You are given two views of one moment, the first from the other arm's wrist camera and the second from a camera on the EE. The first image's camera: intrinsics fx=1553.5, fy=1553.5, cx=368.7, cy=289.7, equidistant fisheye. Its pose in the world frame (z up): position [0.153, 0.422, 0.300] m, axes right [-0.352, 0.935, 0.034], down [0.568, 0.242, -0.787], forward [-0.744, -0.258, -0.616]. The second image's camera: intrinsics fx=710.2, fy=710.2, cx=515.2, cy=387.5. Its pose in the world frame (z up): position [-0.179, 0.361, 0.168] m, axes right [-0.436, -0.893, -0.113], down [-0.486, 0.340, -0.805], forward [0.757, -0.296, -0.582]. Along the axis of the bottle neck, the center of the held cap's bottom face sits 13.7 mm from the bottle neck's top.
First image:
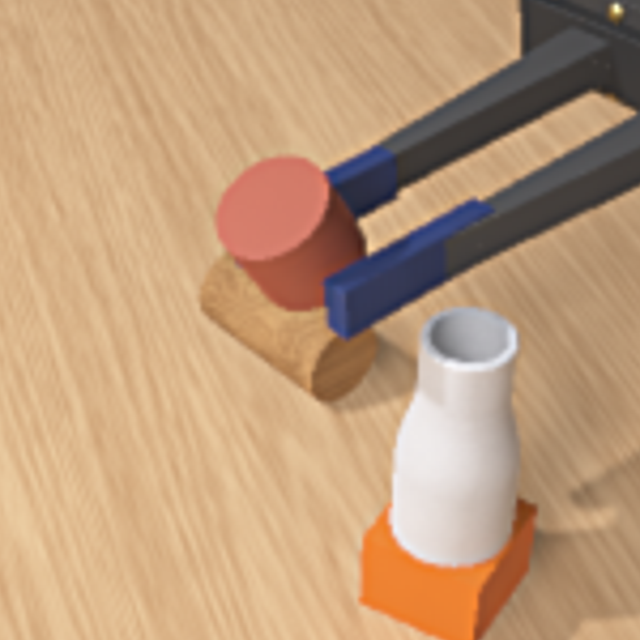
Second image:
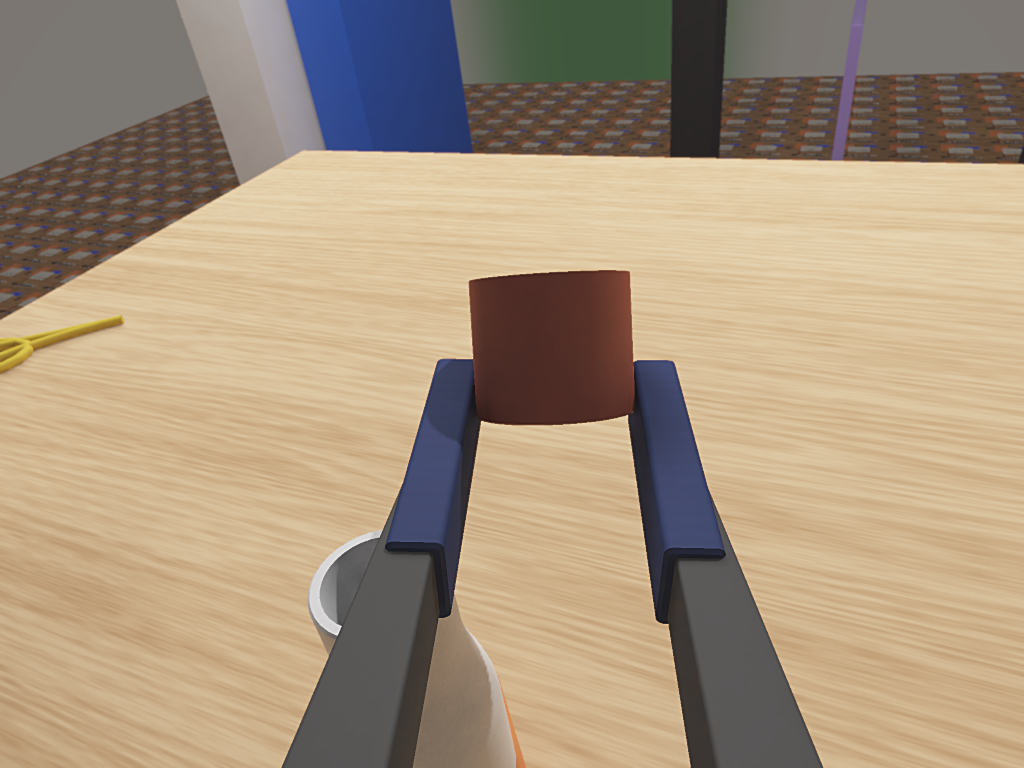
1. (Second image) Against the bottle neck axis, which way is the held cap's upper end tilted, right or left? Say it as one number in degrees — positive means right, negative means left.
+8

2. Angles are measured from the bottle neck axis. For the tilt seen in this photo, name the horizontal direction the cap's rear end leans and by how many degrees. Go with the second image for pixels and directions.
Right, 8°

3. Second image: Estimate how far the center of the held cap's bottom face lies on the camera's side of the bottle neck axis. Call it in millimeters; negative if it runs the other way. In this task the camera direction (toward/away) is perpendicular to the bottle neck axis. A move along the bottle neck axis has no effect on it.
-14

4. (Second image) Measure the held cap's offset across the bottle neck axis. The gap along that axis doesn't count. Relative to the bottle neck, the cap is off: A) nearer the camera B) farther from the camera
B

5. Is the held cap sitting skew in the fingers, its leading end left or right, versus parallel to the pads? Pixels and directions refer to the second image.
Right

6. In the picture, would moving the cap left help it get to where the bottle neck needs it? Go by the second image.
Yes

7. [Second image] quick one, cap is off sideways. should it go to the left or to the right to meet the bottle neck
to the left

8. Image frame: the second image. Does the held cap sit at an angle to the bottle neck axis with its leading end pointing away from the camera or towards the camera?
Towards

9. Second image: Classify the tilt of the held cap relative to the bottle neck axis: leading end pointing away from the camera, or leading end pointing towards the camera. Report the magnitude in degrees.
29° towards

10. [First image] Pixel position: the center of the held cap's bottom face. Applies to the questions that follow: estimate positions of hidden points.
(312, 261)

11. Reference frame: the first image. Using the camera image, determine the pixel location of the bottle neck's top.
(469, 336)

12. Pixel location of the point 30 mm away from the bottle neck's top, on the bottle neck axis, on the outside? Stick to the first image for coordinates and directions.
(480, 225)

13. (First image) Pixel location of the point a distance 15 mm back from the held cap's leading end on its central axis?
(284, 224)

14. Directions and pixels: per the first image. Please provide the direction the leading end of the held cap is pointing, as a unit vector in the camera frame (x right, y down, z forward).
[0.37, 0.50, 0.79]

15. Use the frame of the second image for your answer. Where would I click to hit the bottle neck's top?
(377, 580)

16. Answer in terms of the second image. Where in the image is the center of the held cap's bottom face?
(555, 413)

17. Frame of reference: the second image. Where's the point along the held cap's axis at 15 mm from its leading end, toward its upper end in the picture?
(550, 320)

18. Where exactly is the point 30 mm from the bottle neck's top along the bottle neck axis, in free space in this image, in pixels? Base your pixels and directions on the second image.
(324, 429)

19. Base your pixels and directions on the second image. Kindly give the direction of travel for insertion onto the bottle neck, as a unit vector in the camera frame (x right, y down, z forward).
[0.11, 0.81, 0.58]

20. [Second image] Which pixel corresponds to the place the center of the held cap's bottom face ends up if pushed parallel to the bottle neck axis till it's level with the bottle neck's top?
(561, 475)

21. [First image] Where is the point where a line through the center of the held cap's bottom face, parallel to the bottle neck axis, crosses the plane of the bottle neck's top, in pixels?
(312, 310)
